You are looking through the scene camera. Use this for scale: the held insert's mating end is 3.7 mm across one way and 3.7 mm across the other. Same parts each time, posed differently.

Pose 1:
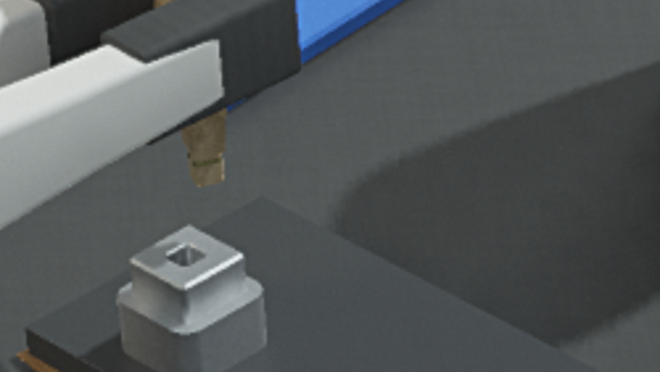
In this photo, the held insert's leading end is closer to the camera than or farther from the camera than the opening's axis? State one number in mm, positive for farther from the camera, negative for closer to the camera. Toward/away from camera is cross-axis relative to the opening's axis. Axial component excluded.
3.0

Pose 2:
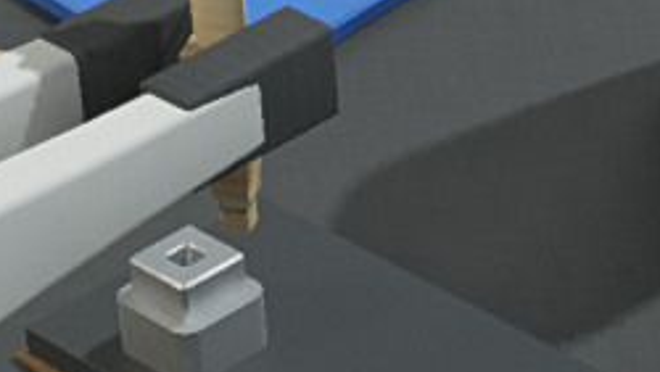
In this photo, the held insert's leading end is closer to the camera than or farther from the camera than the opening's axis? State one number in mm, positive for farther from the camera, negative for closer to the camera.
-7.8
